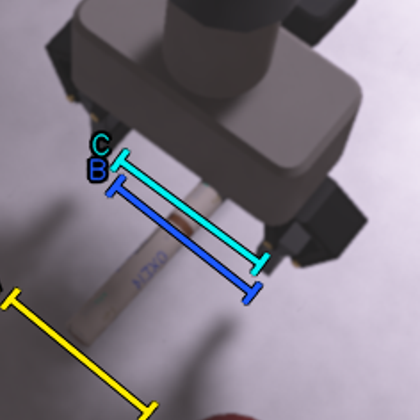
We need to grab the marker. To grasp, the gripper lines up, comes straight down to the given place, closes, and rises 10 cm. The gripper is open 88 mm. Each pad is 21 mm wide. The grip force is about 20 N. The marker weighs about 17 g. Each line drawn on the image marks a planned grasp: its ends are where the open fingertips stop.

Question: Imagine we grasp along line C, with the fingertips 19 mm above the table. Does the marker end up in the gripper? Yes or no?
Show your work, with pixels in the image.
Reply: Open fingertips: [119, 160] and [260, 264]
Way in: clear.
Between the pads: nothing. They close 3 mm short of it.
Answer: No
